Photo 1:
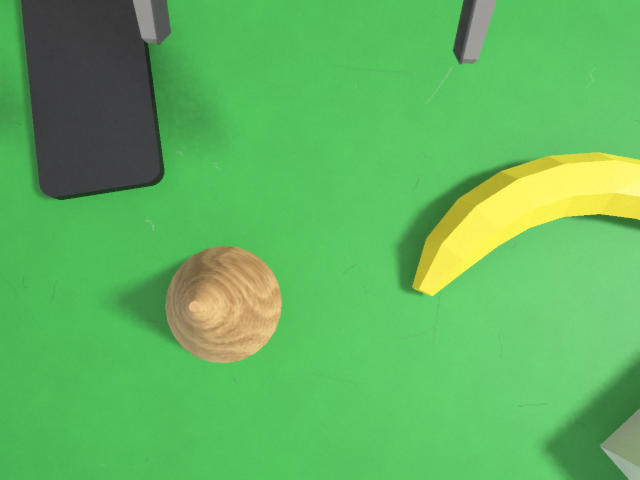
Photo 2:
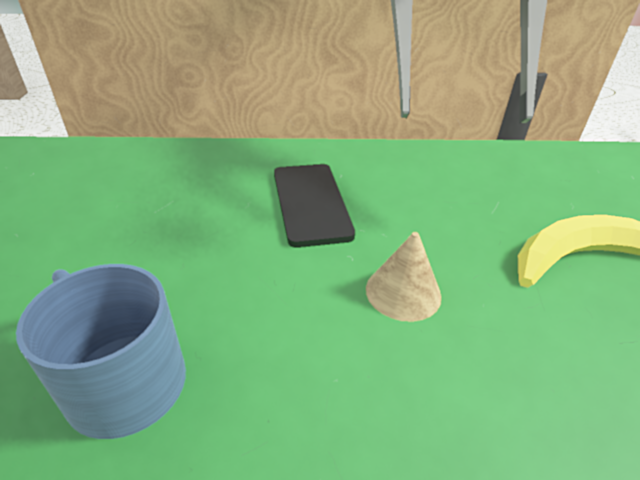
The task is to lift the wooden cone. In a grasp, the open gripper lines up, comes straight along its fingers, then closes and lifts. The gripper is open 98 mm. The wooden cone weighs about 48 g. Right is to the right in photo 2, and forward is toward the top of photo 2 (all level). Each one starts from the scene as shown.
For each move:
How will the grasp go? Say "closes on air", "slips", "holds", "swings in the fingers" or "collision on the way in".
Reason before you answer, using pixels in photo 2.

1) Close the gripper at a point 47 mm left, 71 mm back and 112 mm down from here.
Open fingertips: (349, 266) and (458, 271)
Their height above the table: 11 mm
Way in: clear.
The fingers overlap it by 12 mm from their tips.
They meet a corner or a slope.
That's too steep for friction to hold.
Answer: slips

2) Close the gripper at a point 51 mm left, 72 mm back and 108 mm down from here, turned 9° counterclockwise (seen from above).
Open fingertips: (346, 270) and (453, 263)
Their height above the table: 15 mm
Way in: clear.
The fingers overlap it by 11 mm from their tips.
They meet a corner or a slope.
That's too steep for friction to hold.
Answer: slips
